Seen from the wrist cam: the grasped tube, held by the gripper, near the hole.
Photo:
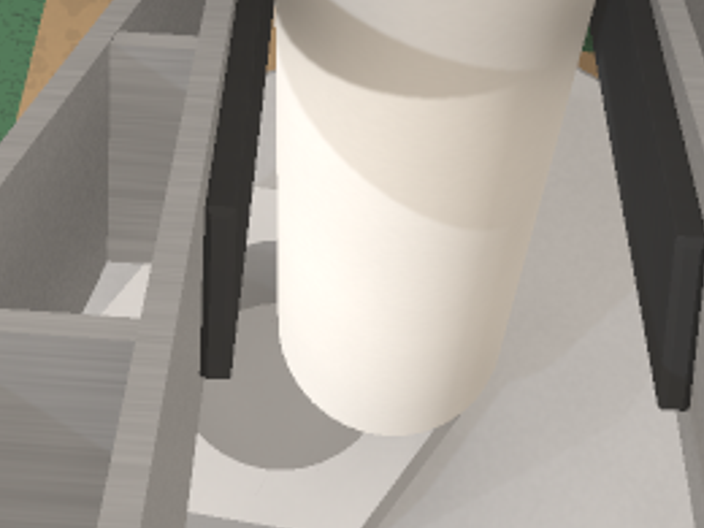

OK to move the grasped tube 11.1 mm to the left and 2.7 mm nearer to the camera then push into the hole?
Yes. It's already straight, so go ahead.

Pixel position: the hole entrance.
(280, 351)

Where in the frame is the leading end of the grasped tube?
(390, 319)

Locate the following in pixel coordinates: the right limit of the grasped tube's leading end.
(502, 330)

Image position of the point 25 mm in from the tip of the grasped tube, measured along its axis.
(400, 235)

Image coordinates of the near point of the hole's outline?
(269, 469)

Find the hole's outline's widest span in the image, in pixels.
230

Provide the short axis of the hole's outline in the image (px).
225

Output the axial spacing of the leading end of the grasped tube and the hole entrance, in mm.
5.8

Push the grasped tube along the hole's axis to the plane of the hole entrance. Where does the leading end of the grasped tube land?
(387, 336)

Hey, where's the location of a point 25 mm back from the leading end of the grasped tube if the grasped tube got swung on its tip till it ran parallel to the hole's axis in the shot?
(402, 235)
